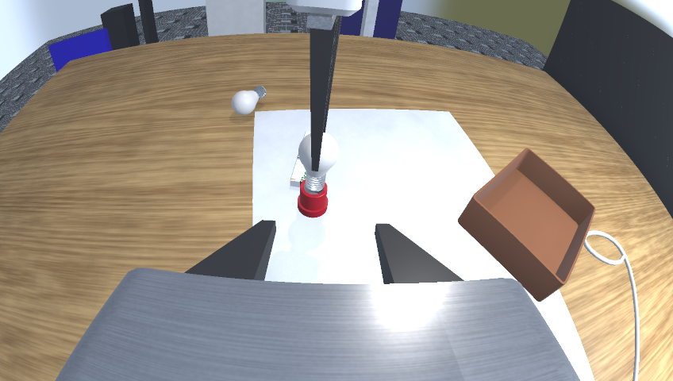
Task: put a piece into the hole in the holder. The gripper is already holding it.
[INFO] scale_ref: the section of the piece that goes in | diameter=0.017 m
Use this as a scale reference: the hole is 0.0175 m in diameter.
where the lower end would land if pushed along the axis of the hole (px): [314, 186]
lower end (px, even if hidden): [314, 184]

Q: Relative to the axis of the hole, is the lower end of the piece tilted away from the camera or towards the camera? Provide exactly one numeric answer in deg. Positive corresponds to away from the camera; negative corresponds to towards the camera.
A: -2
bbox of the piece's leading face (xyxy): [305, 178, 323, 191]
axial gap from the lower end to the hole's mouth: 2.0 mm
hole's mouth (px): [313, 186]

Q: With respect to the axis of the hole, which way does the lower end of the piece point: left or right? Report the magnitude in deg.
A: left, 1°

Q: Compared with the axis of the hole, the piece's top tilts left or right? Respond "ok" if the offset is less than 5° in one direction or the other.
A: ok
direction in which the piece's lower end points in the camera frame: [-0.12, 0.69, 0.71]
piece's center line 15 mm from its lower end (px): [316, 172]

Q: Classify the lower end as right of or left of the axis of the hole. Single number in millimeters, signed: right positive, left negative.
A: 0.7
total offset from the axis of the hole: 0.9 mm
